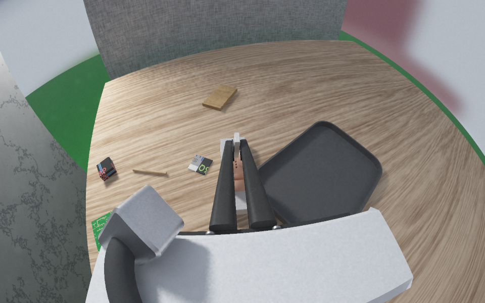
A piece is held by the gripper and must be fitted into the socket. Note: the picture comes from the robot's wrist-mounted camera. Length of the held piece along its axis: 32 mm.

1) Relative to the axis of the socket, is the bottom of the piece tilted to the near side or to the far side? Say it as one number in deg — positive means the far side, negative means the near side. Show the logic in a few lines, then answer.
If it were straight, the piece would be seen about 35° from end-on
It's seen about 35° from end-on
Its top leans 35 - 35 = 0°
Final answer: 0
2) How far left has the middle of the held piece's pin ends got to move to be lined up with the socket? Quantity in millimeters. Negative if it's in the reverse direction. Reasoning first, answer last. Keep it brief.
Bottom at (235, 158), socket at (236, 164)
Gap along the axis ≈ 2.8 mm
Pushed straight in, it lands at (235, 159)
Its miss has a component of 0.5 px left
Scale that way ≈ 0.98 px/mm
Offset = 0.5 / 0.98 = 0.5 mm
Final answer: -0.5
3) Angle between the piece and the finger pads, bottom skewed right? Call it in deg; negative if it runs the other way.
-6
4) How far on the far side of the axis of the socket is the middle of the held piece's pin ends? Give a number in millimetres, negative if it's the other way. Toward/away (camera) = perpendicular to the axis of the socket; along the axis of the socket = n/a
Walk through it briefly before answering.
Bottom at (235, 158), socket at (236, 164)
Gap along the axis ≈ 2.8 mm
Pushed straight in, it lands at (235, 159)
Its miss has a component of 4.6 px to the far side
Scale that way ≈ 0.81 px/mm
Offset = 4.6 / 0.81 = 5.7 mm
Final answer: 5.7
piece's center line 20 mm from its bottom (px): (236, 145)
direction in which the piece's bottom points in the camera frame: [-0.08, 0.61, 0.79]
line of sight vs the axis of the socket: 33°
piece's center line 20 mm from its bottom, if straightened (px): (234, 145)
